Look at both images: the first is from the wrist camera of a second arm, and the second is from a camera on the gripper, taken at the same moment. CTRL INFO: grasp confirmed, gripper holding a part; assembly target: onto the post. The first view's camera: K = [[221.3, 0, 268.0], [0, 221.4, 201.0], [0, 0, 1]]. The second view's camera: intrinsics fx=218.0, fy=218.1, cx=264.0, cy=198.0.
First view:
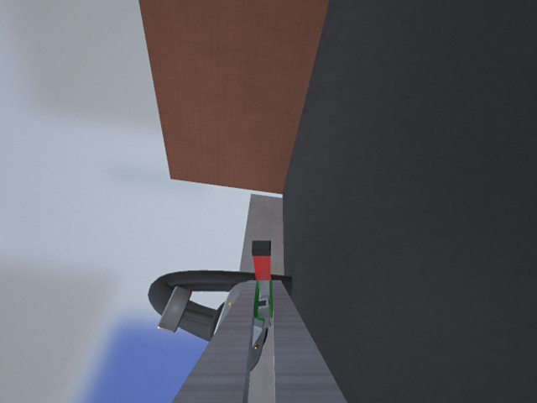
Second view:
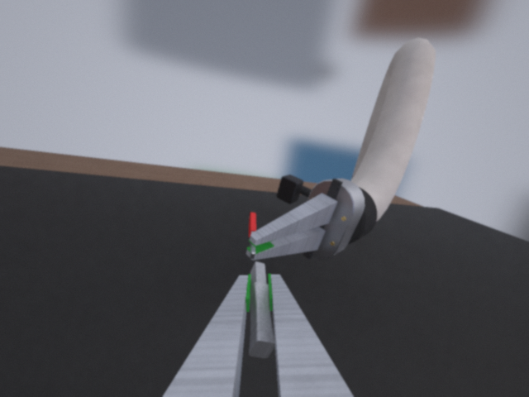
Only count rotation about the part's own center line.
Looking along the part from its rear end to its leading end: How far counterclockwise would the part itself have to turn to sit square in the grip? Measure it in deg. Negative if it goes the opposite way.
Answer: 23
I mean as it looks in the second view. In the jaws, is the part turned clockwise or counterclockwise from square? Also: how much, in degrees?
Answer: 23° clockwise
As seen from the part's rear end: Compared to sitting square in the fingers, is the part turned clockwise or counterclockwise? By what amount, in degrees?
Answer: 23° clockwise
